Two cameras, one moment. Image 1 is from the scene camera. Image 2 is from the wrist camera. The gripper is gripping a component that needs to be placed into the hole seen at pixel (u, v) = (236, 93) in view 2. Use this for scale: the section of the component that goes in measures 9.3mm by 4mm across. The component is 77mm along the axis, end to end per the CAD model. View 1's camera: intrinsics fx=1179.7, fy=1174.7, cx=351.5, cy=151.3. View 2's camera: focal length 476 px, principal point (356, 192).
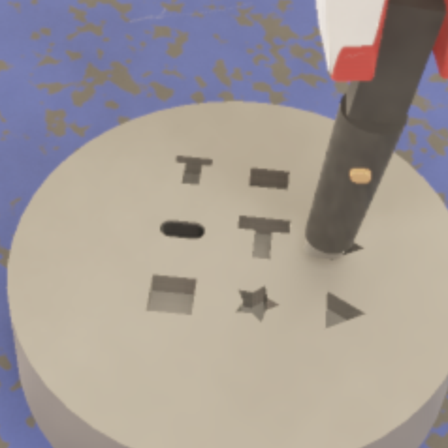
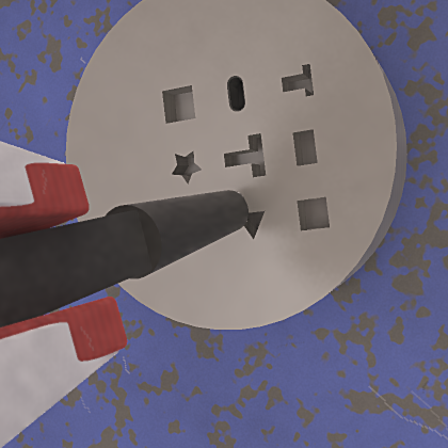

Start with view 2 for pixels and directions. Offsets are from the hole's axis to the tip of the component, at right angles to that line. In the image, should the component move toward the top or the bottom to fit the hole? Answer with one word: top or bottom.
top
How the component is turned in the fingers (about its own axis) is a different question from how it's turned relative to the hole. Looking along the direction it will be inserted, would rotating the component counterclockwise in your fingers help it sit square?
Yes
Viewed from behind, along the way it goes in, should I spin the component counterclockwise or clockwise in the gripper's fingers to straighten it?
counterclockwise
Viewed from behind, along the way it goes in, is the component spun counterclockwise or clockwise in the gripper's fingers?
clockwise
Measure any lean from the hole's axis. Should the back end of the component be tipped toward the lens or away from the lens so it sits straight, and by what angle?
Away from the lens, 2°
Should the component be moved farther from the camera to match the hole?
Yes
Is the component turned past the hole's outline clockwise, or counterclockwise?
counterclockwise
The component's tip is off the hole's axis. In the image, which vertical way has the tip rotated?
Up
